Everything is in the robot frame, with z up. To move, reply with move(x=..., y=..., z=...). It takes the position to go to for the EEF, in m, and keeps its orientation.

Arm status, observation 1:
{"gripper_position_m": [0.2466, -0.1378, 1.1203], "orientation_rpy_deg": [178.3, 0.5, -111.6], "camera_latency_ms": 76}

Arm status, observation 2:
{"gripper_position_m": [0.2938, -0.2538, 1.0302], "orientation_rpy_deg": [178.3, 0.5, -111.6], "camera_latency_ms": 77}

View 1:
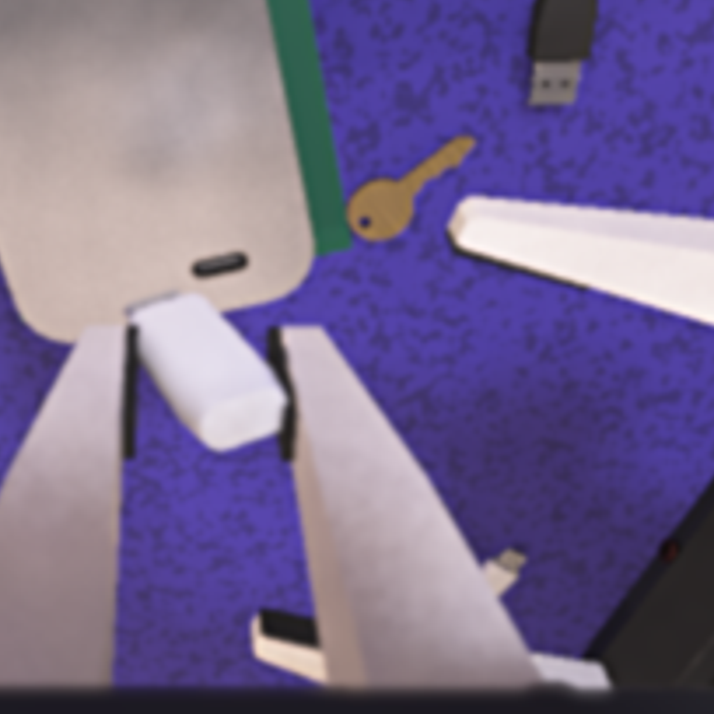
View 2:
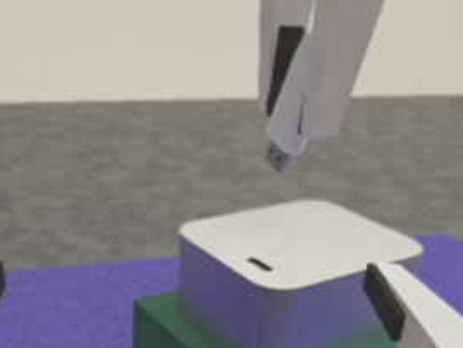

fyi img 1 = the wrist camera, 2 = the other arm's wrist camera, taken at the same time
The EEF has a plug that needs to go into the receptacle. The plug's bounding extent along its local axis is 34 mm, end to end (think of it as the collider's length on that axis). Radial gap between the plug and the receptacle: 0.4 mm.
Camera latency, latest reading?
77 ms
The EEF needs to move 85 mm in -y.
move(x=0.2938, y=-0.3388, z=1.0302)
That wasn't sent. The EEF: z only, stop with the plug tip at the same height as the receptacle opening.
move(x=0.2938, y=-0.2538, z=1.0066)
